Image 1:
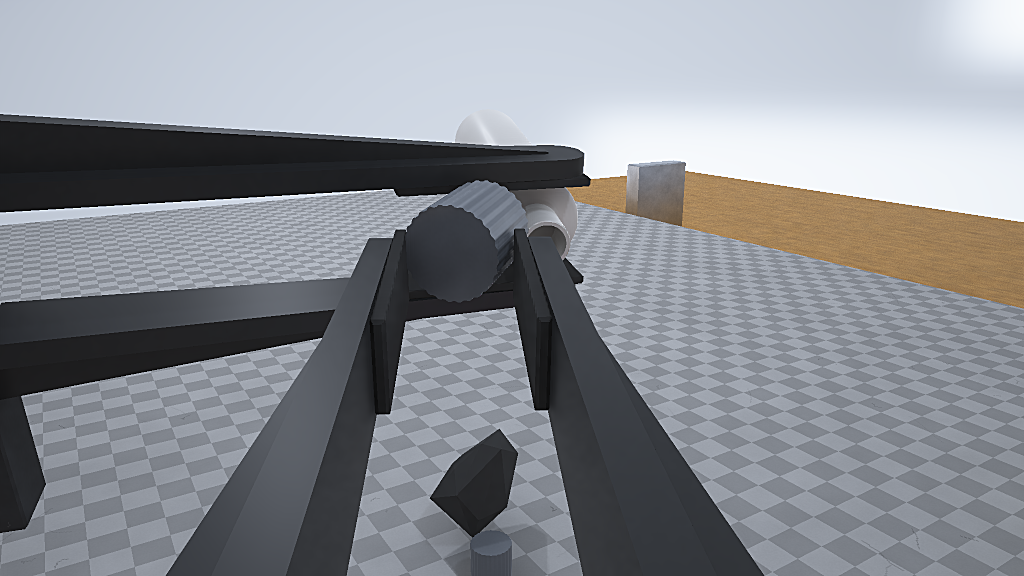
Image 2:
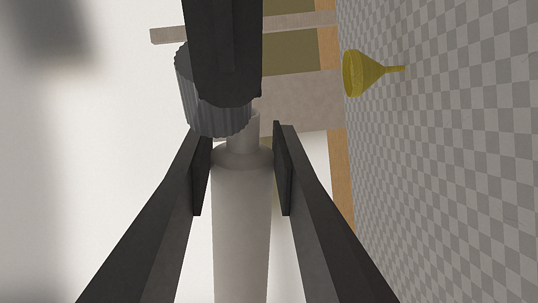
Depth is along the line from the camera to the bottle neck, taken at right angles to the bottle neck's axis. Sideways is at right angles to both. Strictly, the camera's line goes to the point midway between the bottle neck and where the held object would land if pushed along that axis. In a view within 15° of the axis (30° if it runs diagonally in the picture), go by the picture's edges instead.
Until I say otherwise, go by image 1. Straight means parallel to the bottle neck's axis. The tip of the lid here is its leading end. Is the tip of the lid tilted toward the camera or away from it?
away
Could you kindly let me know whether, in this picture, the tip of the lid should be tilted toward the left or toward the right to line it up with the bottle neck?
The tip should be tilted toward the left.
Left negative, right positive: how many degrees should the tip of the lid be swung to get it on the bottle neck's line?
-23°
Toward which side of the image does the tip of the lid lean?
Right
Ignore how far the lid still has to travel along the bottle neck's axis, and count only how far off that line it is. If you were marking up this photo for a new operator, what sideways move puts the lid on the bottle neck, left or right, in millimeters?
Right, 9.2 mm
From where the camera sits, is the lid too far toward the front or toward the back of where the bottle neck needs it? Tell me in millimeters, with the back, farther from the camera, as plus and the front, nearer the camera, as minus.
-11.7 mm
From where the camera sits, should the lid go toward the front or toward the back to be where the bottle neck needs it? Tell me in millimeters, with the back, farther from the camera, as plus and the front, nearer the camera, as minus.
+11.7 mm
